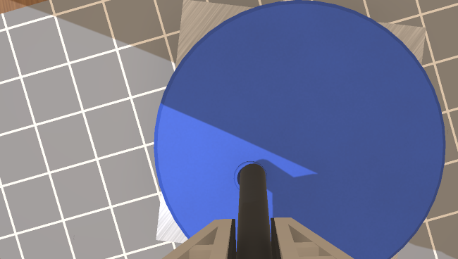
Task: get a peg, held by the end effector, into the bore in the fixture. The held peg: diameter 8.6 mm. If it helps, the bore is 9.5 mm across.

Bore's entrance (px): [250, 178]
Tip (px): [252, 175]
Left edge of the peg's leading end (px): [240, 175]
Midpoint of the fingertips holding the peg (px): [253, 249]
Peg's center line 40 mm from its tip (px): [253, 235]
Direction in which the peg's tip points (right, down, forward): [0.01, -0.21, 0.98]
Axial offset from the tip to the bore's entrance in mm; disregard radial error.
Unclear from nearly end-on: about 2 to 20 mm. A side view would help.
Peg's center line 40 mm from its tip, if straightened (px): [254, 205]
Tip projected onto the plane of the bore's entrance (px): [252, 170]
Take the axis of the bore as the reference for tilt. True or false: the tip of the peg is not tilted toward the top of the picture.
False
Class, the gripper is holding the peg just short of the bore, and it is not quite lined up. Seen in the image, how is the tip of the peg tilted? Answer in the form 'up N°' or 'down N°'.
up 11°
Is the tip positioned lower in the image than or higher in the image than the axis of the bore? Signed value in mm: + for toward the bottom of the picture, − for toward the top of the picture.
-2.8
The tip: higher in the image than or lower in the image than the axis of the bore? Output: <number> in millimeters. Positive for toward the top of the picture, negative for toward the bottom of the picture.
2.8
